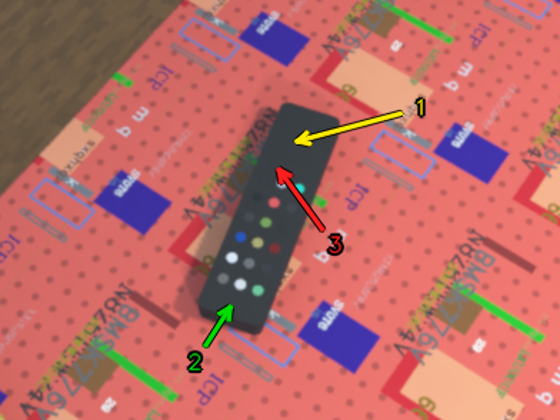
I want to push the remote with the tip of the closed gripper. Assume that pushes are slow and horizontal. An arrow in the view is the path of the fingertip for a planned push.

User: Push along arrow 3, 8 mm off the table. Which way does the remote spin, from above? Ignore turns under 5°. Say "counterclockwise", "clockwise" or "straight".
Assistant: counterclockwise

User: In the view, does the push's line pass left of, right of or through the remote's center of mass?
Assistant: Right of it

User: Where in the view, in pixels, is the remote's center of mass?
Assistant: (271, 213)

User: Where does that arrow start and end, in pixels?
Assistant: From (322, 229) to (279, 169)
